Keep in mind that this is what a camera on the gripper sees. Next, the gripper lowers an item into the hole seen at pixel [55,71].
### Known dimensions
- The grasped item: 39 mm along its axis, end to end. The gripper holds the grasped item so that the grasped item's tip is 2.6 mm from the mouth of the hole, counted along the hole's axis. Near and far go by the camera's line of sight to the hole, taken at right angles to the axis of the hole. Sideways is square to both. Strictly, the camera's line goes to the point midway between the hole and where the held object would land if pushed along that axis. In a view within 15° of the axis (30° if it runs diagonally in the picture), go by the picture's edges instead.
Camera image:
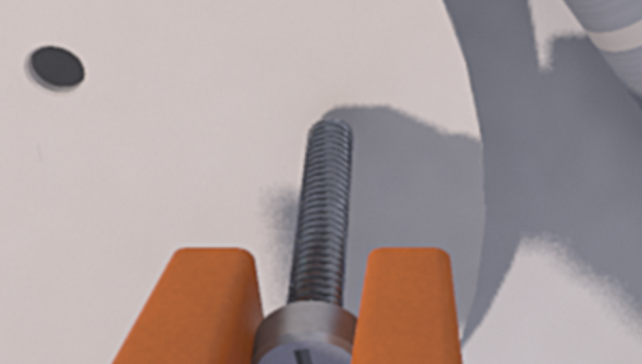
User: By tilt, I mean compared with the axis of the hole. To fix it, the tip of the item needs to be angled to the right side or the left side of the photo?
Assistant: It needs to be angled to the right side.
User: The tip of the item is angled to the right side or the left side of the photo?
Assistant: It is angled to the left side.
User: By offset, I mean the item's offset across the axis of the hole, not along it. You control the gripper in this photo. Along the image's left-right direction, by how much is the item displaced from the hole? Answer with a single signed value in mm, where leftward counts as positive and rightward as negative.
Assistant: -33.9 mm
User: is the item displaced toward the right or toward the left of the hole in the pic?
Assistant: toward the right
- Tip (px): (330, 135)
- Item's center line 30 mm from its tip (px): (314, 307)
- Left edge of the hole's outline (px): (27, 61)
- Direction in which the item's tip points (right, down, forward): [-0.08, -0.54, 0.84]
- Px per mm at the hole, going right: 8.6
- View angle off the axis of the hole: 38°
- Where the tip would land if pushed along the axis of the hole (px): (332, 123)
